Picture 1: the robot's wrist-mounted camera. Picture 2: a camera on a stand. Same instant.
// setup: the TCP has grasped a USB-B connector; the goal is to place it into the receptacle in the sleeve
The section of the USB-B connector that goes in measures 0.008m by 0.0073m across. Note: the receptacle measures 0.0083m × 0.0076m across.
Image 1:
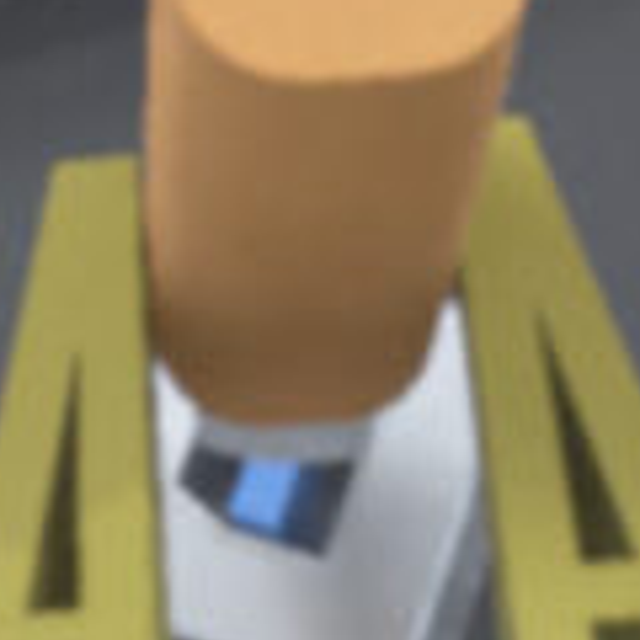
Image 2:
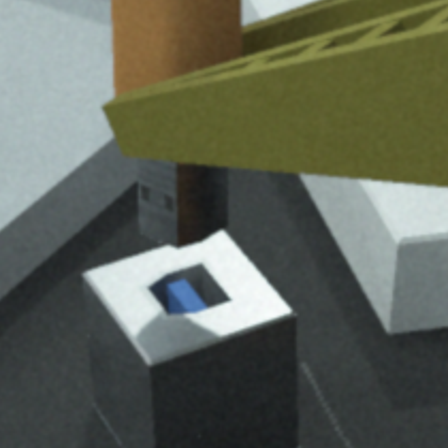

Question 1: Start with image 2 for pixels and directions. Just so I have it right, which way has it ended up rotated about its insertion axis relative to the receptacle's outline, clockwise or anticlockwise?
Anticlockwise

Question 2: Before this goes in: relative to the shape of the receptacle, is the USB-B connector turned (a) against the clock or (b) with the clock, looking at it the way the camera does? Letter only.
a

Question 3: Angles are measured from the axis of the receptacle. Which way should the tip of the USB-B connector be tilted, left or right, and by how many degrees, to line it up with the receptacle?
Right, 2.0 degrees

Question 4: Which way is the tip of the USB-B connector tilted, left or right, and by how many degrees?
Left, 2.0 degrees

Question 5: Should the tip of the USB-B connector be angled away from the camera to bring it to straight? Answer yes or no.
yes

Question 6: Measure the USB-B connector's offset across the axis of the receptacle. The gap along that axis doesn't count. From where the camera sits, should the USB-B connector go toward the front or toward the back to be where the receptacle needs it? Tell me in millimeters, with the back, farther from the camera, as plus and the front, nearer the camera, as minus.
-1 mm

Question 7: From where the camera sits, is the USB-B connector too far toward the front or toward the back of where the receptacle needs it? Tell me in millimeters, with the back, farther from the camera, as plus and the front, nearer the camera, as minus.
+1 mm

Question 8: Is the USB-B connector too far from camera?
Yes
